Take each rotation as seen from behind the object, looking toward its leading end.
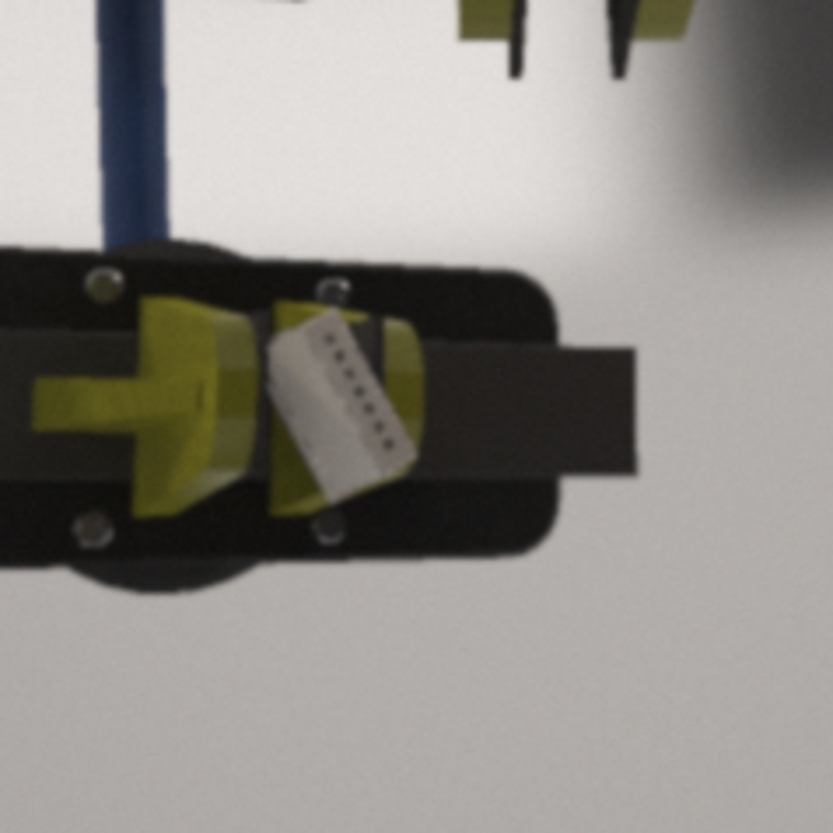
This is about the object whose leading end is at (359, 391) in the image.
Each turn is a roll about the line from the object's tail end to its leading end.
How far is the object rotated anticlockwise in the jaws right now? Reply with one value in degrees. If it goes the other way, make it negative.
-30
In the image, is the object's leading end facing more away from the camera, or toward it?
Toward
